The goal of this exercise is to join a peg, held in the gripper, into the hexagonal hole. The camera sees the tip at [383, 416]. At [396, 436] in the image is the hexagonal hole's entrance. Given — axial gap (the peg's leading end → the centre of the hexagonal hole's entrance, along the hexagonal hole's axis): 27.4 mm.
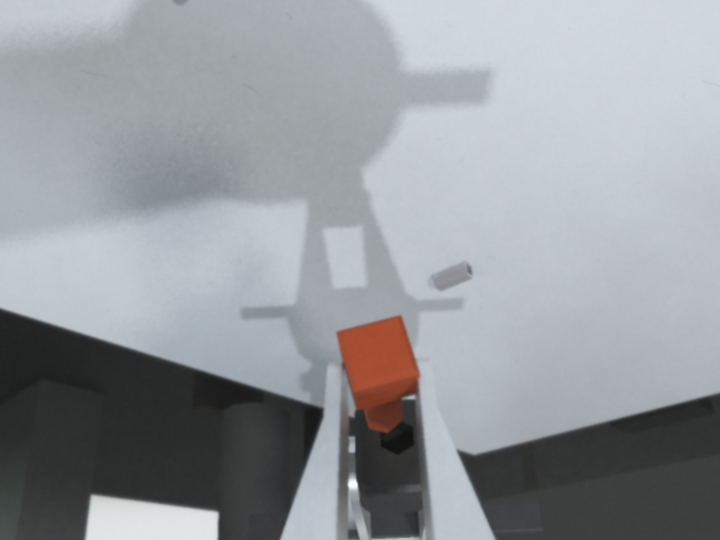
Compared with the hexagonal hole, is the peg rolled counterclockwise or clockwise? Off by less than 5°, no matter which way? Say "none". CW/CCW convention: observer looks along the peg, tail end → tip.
Counterclockwise

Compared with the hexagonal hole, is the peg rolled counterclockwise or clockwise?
Counterclockwise
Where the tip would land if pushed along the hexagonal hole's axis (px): [385, 448]
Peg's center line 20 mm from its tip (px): [380, 384]

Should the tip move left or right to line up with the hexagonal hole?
Right

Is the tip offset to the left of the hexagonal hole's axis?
Yes

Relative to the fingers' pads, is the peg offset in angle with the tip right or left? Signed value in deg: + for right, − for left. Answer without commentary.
0.5

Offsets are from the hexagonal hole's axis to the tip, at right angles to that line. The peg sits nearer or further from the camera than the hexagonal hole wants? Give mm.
Nearer, 3.4 mm.

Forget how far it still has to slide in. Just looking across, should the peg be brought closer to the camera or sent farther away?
farther away
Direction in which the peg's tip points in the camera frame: [0.03, 0.37, 0.93]
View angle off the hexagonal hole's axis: 17.4°
